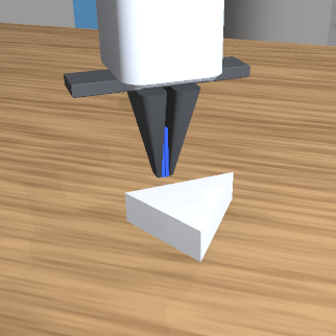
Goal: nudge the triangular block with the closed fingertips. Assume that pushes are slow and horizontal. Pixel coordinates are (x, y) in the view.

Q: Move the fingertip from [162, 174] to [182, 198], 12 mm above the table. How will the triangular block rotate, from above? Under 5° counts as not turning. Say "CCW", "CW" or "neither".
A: neither
